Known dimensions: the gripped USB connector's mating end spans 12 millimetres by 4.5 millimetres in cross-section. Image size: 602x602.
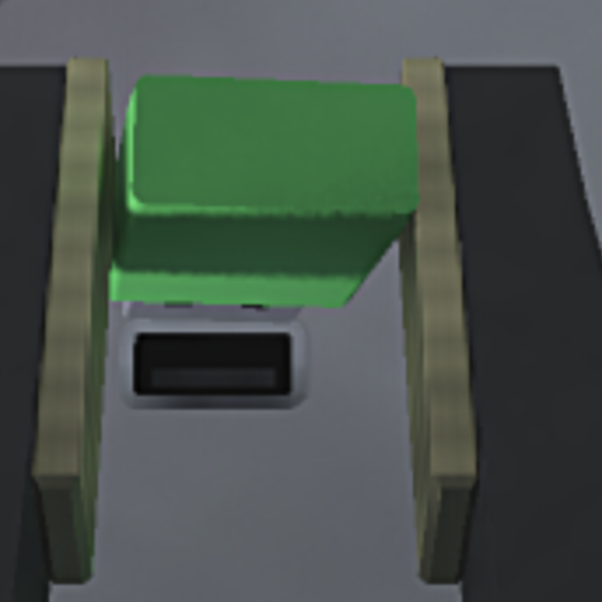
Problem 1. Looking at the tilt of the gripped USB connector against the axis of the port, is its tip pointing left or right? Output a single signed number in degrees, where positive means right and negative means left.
-7
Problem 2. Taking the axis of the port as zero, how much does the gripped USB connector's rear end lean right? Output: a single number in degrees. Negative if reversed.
7
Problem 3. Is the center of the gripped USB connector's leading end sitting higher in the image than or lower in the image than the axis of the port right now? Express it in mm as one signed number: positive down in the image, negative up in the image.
-1.3
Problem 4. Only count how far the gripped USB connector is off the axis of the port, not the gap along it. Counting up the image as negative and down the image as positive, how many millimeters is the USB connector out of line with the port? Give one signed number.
-1.3 mm
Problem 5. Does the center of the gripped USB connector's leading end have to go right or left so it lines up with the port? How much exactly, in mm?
Right, 0.1 mm
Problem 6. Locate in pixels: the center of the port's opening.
(212, 363)
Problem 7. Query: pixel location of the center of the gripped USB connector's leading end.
(209, 289)
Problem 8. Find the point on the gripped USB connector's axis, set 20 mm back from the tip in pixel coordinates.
(241, 219)
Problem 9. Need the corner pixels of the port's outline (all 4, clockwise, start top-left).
(134, 332), (292, 331), (292, 395), (132, 396)
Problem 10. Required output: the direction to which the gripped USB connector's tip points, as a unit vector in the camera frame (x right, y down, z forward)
[-0.12, 0.42, 0.90]
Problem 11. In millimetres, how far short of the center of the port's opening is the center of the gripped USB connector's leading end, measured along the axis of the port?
Can't tell exactly when looking along the axis: roughly 12 to 29 mm. A side view would help.
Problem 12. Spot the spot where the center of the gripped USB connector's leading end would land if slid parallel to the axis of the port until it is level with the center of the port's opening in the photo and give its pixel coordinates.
(212, 347)
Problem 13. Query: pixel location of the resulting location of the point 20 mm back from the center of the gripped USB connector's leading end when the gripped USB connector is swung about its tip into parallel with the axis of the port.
(205, 203)
